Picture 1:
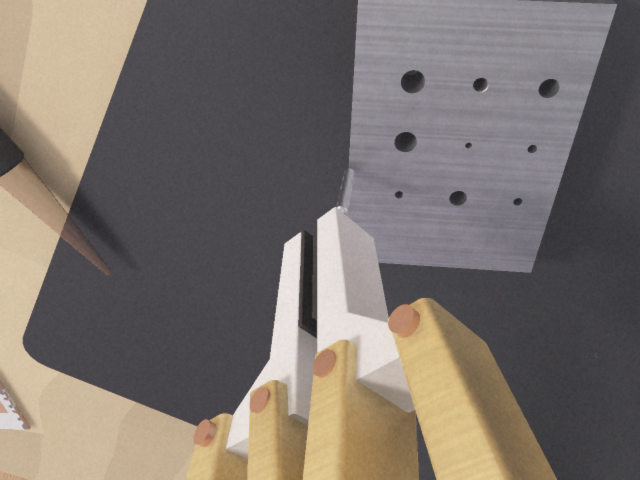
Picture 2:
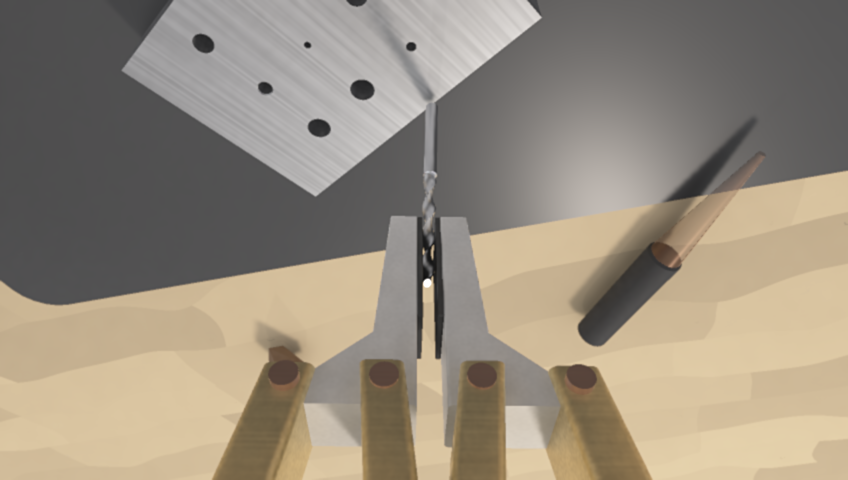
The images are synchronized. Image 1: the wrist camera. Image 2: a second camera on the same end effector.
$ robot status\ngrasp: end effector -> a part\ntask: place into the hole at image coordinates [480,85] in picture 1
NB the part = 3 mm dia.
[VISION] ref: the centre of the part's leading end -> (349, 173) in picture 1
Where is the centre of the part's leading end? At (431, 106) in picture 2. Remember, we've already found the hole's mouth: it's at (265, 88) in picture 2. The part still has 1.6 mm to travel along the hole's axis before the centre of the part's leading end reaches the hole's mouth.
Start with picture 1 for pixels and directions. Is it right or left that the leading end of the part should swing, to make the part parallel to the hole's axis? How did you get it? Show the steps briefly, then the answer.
Leading end at (349, 173)
20 mm back along its center line: (342, 206)
If it were straight, that would be at (346, 213)
The difference has a component of 2.7 px left
At about 3.94 px/mm, that's 2.7 / 3.94 = 0.7 mm
Its tail end leans asin(0.7 / 20) = 2° that way, so its leading end points right
Final answer: left
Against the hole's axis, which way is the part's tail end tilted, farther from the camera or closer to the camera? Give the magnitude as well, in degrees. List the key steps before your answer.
If it were straight, the part would be seen about 30° from end-on
It's seen about 25° from end-on
Its tail end leans 30 - 25 = 5° closer to the camera, so its leading end points farther from the camera
Final answer: 5 degrees closer
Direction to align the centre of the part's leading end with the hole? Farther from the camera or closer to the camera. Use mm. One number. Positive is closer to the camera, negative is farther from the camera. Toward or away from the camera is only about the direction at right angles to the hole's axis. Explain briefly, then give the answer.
Picture 1: leading end at (349, 173), hole at (480, 85)
Picture 2: leading end at (431, 106), hole at (265, 88)
Let g be the gap along the axis, d the offset away from picture 1's camera, and s the offset to the right in picture 1
s ≈ -36.4 mm
In picture 1 it looks 7.8 mm out along the axis: 0.41 g + 0.87 d + 0.27 s = 7.8
In picture 2 it looks -9.6 mm out along the axis: 0.6 g - 0.79 d - 0.13 s = -9.6
Solving: g = 1.7 mm, d = 19.5 mm
Final answer: 19.5
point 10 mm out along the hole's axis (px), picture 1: (486, 101)
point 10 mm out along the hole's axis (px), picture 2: (257, 113)
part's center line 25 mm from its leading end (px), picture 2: (429, 182)
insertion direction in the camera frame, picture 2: [0.00, -0.75, 0.66]
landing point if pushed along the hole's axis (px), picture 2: (431, 102)
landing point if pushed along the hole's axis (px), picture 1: (349, 170)
